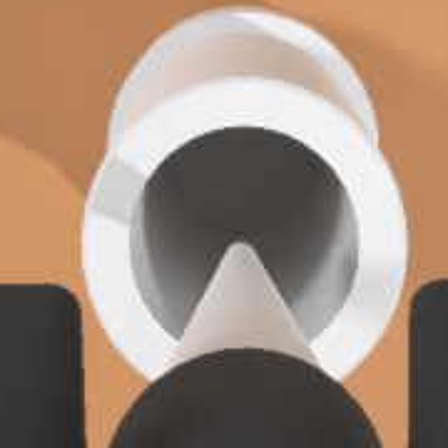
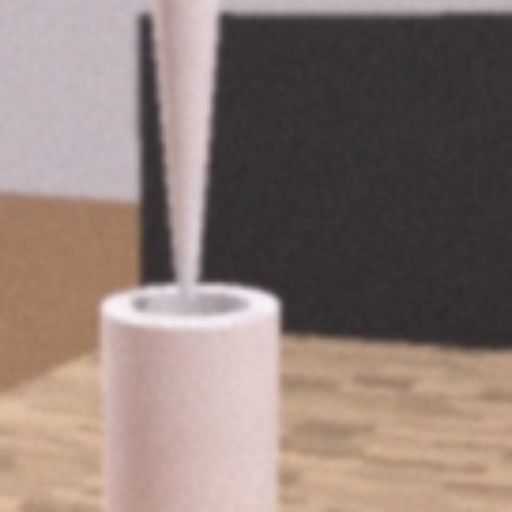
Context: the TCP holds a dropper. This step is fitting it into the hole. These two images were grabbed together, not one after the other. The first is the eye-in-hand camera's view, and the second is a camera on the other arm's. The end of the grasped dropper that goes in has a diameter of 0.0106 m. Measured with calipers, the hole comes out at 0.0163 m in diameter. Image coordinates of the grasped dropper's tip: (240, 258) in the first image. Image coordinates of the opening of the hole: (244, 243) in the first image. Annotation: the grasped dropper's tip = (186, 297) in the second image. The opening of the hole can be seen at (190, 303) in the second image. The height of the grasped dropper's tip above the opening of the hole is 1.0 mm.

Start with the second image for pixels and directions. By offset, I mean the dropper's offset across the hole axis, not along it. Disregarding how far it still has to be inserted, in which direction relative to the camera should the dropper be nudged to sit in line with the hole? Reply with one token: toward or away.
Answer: away
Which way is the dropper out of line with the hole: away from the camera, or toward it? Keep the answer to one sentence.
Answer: It is out of line toward the camera.
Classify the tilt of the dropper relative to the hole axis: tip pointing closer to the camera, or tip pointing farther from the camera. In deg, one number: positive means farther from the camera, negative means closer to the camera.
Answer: 0
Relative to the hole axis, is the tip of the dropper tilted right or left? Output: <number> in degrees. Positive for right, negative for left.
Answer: 0
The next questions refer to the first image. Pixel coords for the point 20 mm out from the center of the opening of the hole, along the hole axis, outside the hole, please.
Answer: (245, 304)
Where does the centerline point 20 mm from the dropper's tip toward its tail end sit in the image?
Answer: (242, 322)
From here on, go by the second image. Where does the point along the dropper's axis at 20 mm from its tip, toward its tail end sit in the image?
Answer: (186, 145)
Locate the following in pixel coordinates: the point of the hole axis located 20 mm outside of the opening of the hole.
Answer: (189, 152)
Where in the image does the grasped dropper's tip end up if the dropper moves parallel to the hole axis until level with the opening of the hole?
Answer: (186, 305)
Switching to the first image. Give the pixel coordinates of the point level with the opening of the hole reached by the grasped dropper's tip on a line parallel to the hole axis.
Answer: (240, 255)
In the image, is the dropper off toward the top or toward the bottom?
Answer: Bottom
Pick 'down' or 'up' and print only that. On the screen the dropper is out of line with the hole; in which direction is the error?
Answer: down
